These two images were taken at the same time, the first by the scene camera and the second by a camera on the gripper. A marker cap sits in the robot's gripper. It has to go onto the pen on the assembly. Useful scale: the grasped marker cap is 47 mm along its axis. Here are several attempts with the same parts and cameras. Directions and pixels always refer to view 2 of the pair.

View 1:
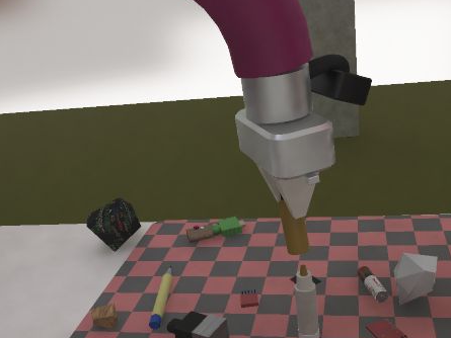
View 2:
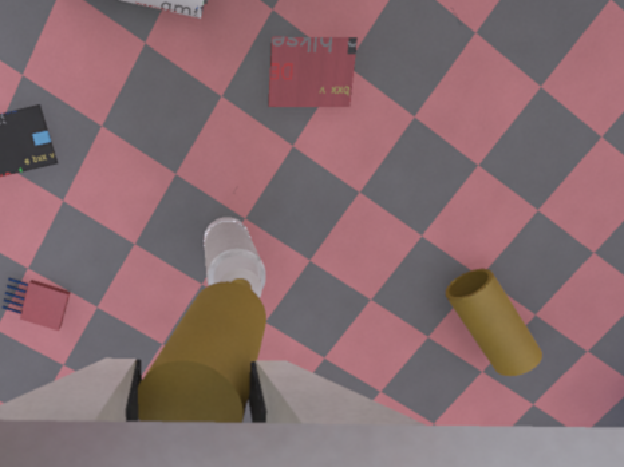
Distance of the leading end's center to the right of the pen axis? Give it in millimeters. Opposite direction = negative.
-4.8

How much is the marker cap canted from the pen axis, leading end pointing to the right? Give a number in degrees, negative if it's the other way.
12

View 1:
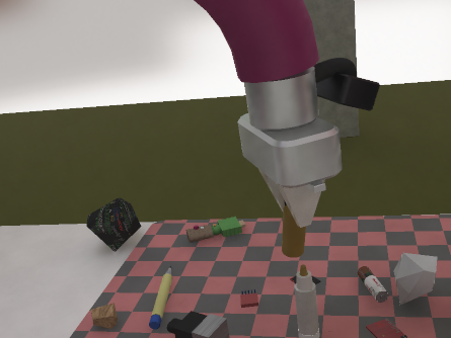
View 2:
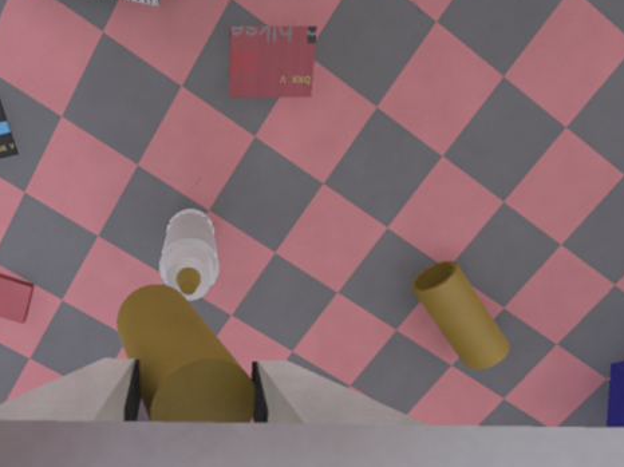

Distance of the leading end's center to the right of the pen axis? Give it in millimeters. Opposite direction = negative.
-8.1

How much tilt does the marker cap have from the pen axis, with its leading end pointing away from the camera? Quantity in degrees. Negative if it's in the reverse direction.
2

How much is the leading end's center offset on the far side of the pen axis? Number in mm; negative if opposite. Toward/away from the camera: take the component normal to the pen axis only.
5.8

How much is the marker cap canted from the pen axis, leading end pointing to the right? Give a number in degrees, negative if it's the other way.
-15

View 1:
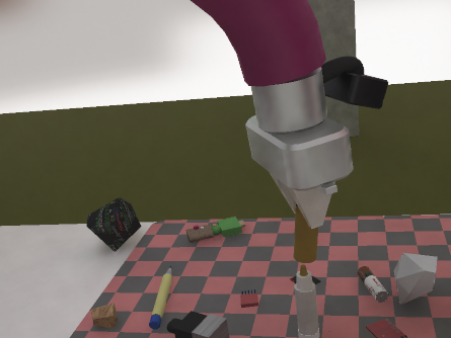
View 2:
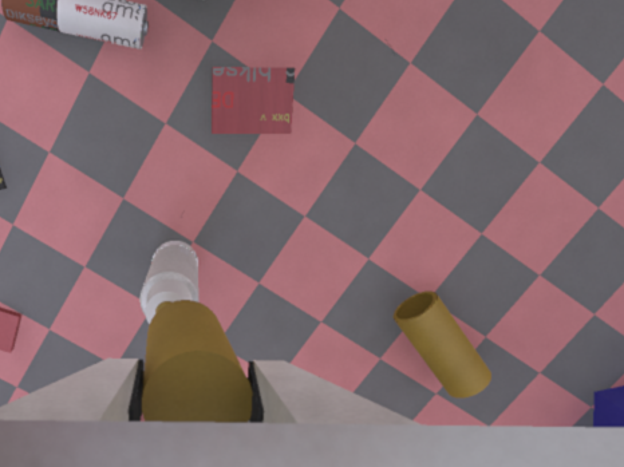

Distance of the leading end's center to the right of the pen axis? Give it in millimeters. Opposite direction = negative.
5.7

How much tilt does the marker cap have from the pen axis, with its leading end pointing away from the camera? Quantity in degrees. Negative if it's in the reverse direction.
6

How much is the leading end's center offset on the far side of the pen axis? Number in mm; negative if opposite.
-0.7

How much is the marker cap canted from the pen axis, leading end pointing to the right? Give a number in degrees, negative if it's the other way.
-3
